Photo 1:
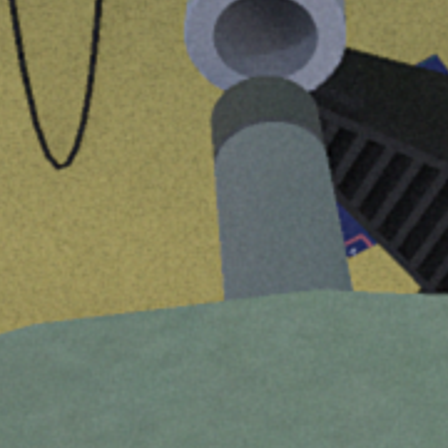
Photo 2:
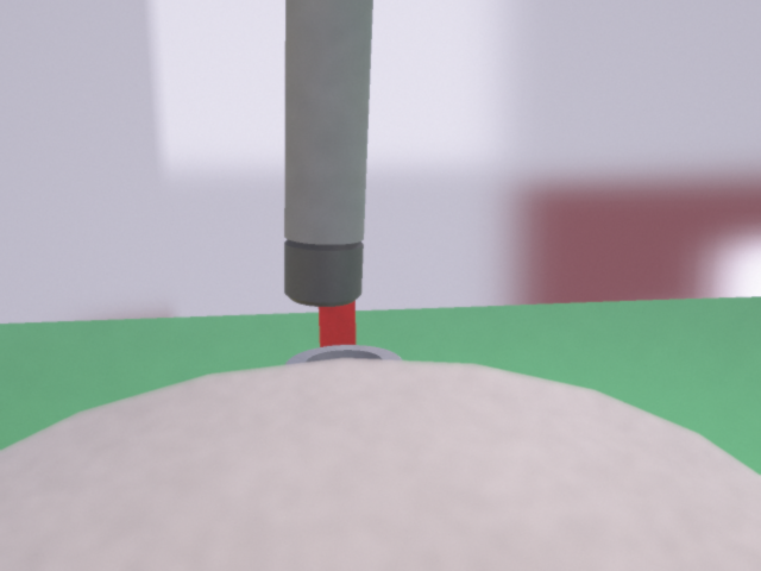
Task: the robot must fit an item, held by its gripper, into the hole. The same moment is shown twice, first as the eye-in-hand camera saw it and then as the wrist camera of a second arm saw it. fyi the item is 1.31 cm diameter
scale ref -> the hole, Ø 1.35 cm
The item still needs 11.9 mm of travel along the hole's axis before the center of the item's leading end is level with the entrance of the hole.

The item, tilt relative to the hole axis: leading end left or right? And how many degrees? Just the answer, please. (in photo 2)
left, 3°
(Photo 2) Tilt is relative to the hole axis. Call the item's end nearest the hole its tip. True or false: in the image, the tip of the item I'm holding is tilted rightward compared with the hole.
False
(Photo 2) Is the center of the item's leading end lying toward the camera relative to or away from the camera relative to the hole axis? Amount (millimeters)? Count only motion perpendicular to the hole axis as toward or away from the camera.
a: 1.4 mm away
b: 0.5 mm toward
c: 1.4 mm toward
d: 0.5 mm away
c
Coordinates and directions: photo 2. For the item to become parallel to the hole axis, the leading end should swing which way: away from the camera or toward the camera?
toward
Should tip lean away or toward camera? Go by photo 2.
toward
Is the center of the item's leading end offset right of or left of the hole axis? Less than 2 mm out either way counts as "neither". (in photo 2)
left
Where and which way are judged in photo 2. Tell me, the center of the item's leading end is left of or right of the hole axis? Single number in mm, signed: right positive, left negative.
-3.3
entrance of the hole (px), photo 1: x=265, y=37
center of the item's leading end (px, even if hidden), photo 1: x=263, y=115
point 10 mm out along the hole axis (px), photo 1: x=264, y=82
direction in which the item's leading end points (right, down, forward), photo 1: [-0.17, -0.59, 0.79]
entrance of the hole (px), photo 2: x=344, y=361
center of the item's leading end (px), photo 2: x=323, y=297
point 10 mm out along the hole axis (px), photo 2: x=342, y=305
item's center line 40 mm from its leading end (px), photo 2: x=328, y=44
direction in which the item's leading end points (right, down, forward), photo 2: [-0.05, 0.97, 0.25]
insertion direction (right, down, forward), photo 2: [0.02, 0.98, 0.18]
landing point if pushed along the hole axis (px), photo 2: x=325, y=364
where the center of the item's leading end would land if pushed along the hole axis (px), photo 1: x=265, y=60
